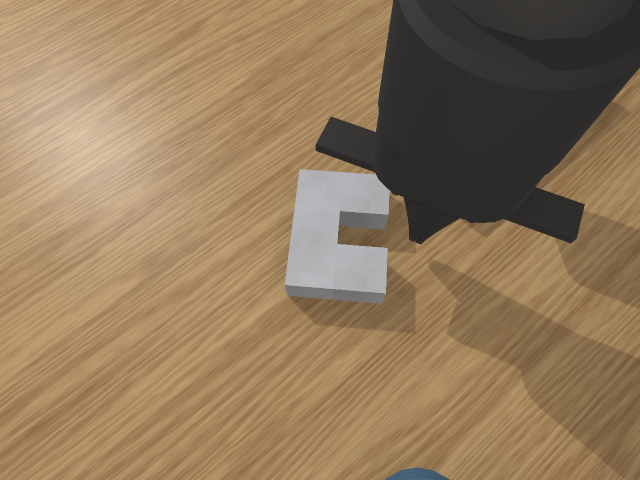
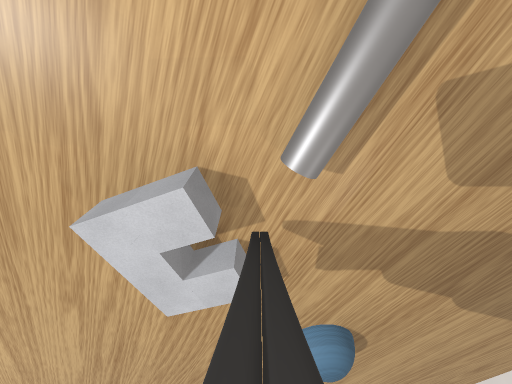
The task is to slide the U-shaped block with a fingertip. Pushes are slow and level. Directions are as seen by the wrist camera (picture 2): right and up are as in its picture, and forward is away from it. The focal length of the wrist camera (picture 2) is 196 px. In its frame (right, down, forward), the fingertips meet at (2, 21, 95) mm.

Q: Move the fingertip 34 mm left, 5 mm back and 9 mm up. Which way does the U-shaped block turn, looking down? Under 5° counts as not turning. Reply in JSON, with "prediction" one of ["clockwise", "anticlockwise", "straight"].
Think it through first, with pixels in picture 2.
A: The push goes from (259, 234) to (185, 218).
In picture 2, it goes mostly left.
The center of mass is at (176, 252). Projected to the push's height, it's at (174, 257).
The push's line passes above the center of mass.
Pushing left, above the center of mass, turns it counterclockwise.
Answer: {"prediction": "anticlockwise"}
